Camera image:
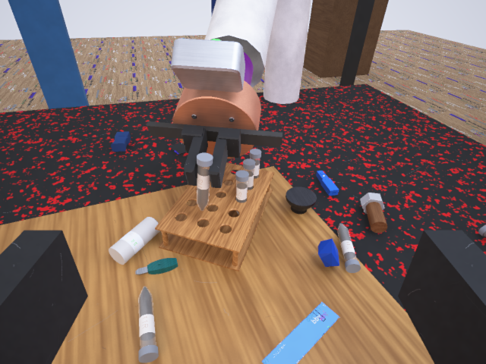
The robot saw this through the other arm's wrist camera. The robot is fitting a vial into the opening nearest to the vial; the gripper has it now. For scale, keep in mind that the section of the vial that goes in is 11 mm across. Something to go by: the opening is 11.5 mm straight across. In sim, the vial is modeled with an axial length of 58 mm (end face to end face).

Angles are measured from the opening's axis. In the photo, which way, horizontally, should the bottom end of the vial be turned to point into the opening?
Right
